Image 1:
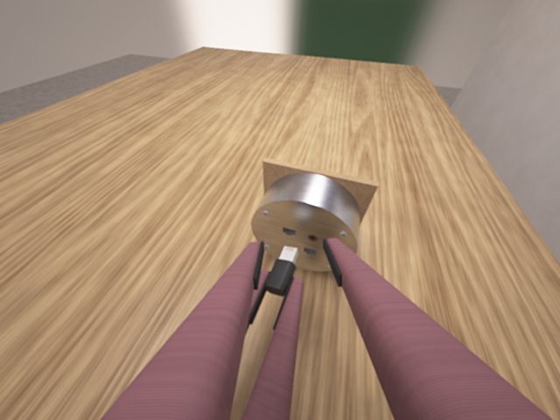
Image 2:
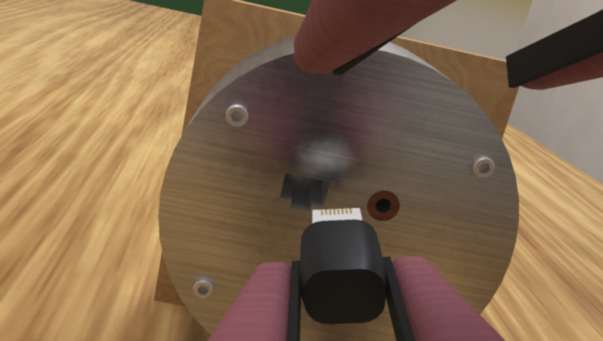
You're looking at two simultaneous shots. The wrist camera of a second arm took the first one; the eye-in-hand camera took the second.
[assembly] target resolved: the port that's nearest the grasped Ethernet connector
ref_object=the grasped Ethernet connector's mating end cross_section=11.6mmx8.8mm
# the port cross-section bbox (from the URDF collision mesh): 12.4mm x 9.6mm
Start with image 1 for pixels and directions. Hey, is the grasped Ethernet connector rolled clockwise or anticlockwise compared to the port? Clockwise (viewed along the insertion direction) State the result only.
Anticlockwise

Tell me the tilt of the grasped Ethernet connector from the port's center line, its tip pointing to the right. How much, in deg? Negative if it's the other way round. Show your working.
Tip at (291, 249)
30 mm back along its center line: (279, 280)
If it were straight, that would be at (280, 280)
The difference has a component of 1.4 px to the left
At about 1.31 px/mm, that's 1.4 / 1.31 = 1.1 mm
Its rear end leans asin(1.1 / 30) = 2° that way, so its tip points to the right
Final answer: 2

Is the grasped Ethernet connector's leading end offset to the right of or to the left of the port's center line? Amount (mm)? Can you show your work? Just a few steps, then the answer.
Tip at (291, 249), port at (289, 231)
Gap along the axis ≈ 17.7 mm
Pushed straight in, it lands at (297, 233)
Its miss has a component of 8.4 px to the right
Scale that way ≈ 1.1 px/mm
Offset = 8.4 / 1.1 = 7.6 mm
Final answer: Right, 7.6 mm
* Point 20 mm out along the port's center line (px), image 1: (282, 248)
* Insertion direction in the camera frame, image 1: [0.32, -0.68, 0.66]
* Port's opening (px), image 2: (304, 189)
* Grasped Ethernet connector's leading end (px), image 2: (336, 221)
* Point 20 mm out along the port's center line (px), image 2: (306, 217)
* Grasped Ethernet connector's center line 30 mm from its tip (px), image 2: (342, 275)
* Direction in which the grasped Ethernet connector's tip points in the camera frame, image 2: [0.01, -0.29, 0.96]
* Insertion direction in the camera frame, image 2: [-0.02, -0.31, 0.95]
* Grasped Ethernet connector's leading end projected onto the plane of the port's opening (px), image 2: (332, 196)
